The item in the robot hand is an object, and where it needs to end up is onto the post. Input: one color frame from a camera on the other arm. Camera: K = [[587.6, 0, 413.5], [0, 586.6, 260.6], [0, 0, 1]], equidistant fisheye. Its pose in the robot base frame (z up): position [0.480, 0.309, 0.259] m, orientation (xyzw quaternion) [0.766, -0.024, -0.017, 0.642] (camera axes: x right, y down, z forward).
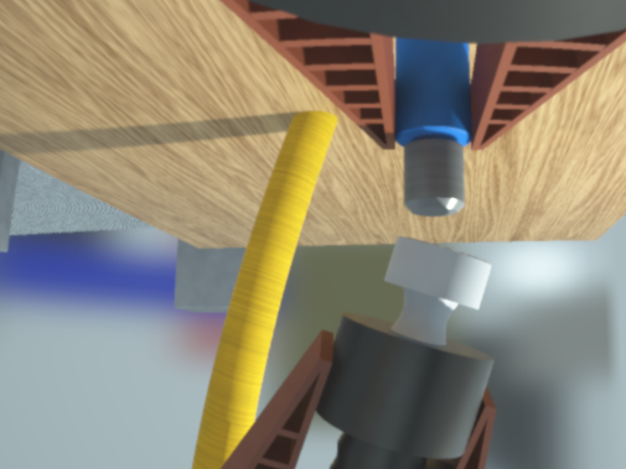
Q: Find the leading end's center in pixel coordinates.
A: (444, 250)

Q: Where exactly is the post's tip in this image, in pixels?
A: (434, 212)

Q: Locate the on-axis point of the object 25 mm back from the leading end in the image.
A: (416, 343)

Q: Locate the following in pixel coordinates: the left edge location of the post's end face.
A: (411, 212)

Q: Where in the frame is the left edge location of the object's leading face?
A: (397, 236)

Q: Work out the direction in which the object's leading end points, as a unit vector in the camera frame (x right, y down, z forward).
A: [0.29, -0.96, 0.04]

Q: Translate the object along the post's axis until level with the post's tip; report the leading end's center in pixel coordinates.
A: (444, 214)

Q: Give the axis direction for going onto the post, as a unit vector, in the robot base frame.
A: [0.01, 0.06, -1.00]

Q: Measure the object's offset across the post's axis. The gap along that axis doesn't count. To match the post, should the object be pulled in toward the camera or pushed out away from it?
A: Pulled in

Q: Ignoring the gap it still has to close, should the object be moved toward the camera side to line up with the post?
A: Yes

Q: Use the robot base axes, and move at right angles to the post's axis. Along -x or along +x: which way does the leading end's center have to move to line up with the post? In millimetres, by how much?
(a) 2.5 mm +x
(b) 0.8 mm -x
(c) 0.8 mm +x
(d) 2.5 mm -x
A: d

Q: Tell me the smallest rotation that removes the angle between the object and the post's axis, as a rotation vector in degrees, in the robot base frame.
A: [-3, 17, 1]

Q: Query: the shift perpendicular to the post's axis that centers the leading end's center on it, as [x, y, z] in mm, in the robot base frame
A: [-2.5, 3.2, 0.2]

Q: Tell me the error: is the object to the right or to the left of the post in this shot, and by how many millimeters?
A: To the right, 2.5 millimeters

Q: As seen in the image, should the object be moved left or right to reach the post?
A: Left

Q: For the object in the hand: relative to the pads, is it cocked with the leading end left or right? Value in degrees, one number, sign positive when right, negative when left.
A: -1

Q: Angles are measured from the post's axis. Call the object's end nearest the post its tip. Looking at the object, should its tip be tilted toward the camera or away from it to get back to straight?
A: away
